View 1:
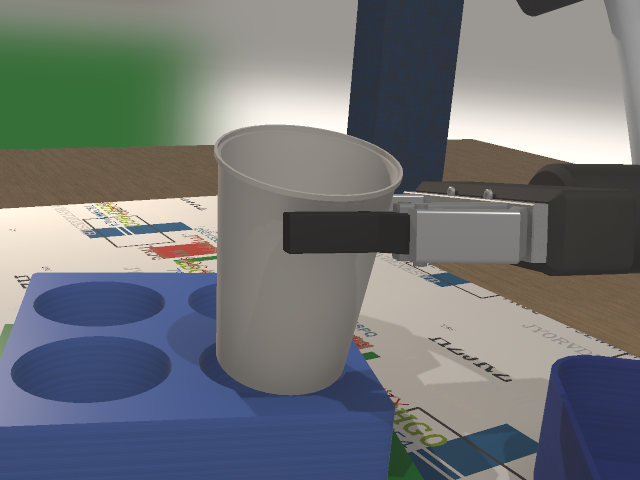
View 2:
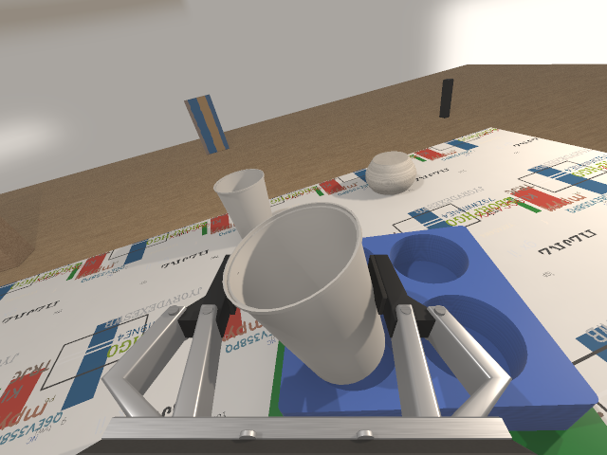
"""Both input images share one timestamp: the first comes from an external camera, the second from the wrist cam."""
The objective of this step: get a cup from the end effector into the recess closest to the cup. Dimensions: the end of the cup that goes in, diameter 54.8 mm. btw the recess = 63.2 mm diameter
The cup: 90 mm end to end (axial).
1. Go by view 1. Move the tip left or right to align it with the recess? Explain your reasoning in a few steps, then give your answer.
Tip at [280, 354], recess at [272, 362]
Gap along the axis ≈ 5.4 mm
Pushed straight in, it lands at [279, 366]
Its miss has a component of 7.3 px right
Scale that way ≈ 2.34 px/mm
Offset = 7.3 / 2.34 = 3.1 mm
Answer: Left

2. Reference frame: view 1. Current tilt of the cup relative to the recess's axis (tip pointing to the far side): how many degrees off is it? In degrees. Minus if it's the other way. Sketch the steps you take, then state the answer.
If it were straight, the cup would be seen about 66° from end-on
It's seen about 55° from end-on
Its back end leans 66 - 55 = 11° to the near side, so its tip points to the far side
Answer: 11

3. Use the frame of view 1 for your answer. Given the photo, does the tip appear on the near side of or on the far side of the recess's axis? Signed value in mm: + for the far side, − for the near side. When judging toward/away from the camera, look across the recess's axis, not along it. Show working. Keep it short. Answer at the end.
View 1: tip at [280, 354], recess at [272, 362]
View 2: tip at [343, 340], recess at [350, 341]
Let g be the gap along the axis, d the offset away from view 1's camera, and s the offset to the right in view 1
s ≈ 3.1 mm
In view 1 it looks 3.3 mm out along the axis: 0.91 g + 0.42 d = 3.3
In view 2 it looks -4.5 mm across the axis (right is positive): 0.97 d - 0.25 s = -4.5
Solving: g = 5.4 mm, d = -3.8 mm
Answer: -3.8

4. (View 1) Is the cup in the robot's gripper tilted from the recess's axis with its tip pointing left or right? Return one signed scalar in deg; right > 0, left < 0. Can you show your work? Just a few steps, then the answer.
Tip at [280, 354]
50 mm back along its center line: [295, 251]
If it were straight, that would be at [288, 241]
The difference has a component of 7.8 px right
At about 2.49 px/mm, that's 7.8 / 2.49 = 3.1 mm
Its back end leans asin(3.1 / 50) = 4° that way, so its tip points left
Answer: -4
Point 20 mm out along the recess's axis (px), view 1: [275, 318]
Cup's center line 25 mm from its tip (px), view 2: [331, 320]
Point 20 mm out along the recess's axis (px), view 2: [347, 324]
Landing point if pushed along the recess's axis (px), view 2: [344, 344]
